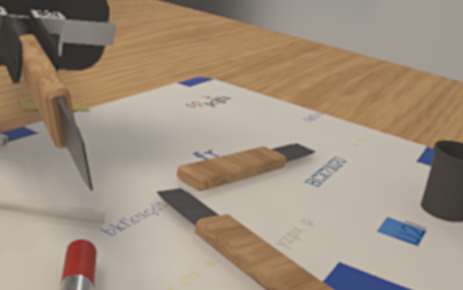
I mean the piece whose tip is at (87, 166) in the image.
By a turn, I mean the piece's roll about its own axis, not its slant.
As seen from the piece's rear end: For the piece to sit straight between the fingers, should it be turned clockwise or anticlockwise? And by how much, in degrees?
18° anticlockwise
